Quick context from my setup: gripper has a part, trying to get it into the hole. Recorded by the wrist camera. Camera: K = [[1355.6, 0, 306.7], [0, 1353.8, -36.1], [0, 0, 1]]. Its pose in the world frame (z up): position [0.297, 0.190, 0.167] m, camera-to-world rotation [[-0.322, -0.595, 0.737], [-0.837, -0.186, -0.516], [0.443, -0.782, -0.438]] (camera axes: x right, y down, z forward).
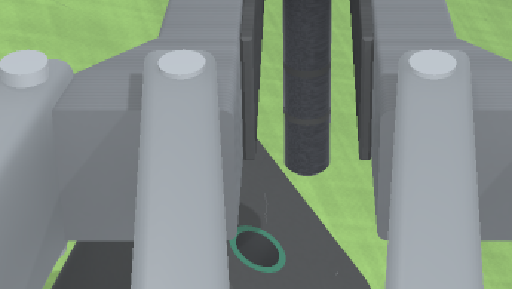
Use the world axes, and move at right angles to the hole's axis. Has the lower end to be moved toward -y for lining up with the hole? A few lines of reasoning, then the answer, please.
Move to the right ≈ 0.1 mm, along [-0.64, -0.77, 0.00]
Move further from the camera ≈ -2.1 mm, along [0.77, -0.64, 0.00]
y: 0.1 × -0.77 + -2.1 × -0.64 = 1.3 mm
=> No
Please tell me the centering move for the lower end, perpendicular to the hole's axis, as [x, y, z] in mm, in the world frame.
[-1.7, 1.2, 0.0]
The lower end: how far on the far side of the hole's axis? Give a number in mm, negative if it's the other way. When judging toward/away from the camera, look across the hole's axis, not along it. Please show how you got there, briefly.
Lower end at (307, 166), hole at (257, 248)
Gap along the axis ≈ 14.8 mm
Pushed straight in, it lands at (261, 240)
Its miss has a component of 9.0 px further from the camera
Scale that way ≈ 4.3 px/mm
Offset = 9.0 / 4.3 = 2.1 mm
=> 2.1
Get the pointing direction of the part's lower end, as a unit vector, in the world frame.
[-0.19, -0.40, -0.90]
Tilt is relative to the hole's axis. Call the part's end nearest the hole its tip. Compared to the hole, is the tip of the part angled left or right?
Right.
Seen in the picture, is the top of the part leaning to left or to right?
left
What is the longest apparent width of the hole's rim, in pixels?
48 px
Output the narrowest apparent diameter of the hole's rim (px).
29 px
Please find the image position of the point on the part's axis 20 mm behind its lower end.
(307, 42)
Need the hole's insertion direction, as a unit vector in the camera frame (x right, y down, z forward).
[-0.44, 0.78, 0.44]
